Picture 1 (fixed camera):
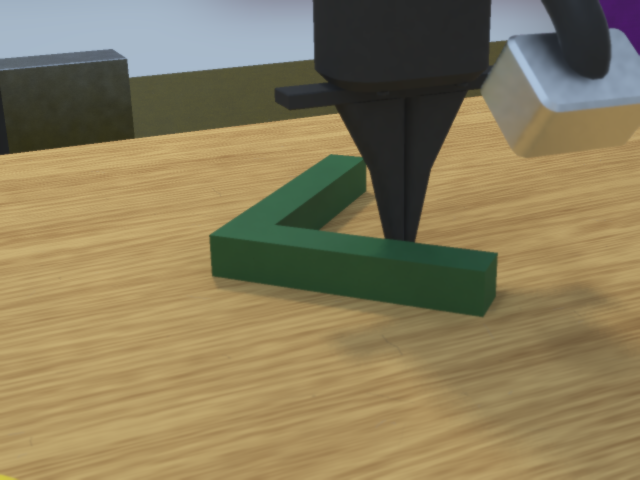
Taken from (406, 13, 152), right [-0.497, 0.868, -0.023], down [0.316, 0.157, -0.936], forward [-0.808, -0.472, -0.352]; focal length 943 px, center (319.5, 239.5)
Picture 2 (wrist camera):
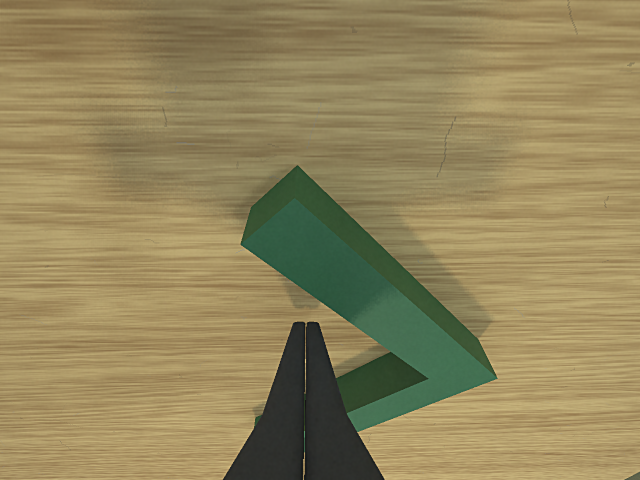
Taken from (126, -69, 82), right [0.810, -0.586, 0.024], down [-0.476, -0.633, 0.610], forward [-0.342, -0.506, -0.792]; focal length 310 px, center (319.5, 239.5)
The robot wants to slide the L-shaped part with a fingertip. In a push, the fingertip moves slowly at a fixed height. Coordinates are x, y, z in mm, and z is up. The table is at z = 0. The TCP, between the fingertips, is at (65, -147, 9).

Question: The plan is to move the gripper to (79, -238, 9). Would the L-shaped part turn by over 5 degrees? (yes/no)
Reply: no

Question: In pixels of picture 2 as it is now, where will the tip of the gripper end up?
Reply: (435, 405)
